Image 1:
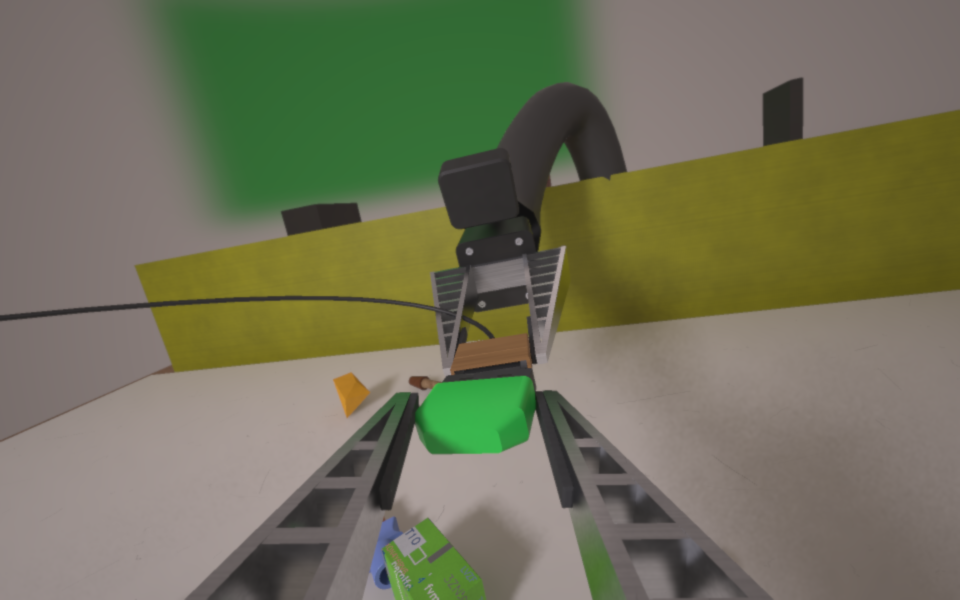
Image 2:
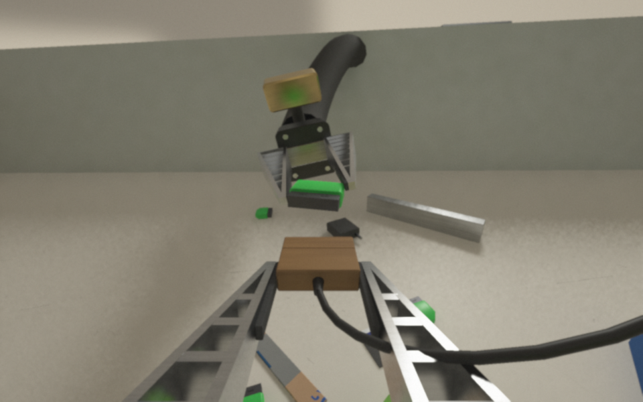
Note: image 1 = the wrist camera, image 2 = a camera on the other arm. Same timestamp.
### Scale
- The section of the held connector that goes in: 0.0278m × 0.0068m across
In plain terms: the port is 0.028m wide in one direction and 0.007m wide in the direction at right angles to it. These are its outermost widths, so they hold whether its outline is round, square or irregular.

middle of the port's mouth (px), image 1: (491, 373)
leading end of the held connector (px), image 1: (490, 381)
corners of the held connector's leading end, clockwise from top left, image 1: (446, 375), (532, 367), (536, 387), (451, 393)
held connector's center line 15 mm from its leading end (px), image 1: (477, 408)
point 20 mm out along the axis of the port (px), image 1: (487, 402)
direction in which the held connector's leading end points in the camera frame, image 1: [0.26, -0.30, 0.92]
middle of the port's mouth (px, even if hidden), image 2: (318, 246)
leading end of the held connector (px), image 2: (312, 203)
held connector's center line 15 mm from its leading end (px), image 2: (317, 193)
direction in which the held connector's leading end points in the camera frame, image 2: [-0.17, 0.36, -0.91]
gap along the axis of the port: 26 mm
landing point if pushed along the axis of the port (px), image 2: (310, 226)
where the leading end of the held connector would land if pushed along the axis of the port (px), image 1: (494, 347)

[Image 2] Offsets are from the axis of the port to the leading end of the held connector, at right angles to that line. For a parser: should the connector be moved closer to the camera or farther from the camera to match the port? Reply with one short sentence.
It should be moved farther from the camera.

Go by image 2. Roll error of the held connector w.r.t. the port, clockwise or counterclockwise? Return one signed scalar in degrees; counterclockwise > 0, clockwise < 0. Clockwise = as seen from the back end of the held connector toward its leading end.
1

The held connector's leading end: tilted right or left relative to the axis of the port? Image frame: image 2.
left

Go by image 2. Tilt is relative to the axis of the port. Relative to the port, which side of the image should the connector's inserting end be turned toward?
Right

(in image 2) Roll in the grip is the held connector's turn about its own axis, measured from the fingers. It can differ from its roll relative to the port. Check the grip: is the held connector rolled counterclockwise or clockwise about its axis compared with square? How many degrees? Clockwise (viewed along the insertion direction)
counterclockwise, 13 degrees

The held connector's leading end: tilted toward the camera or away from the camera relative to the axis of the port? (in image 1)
toward

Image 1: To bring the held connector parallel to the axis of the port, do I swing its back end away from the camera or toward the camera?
toward
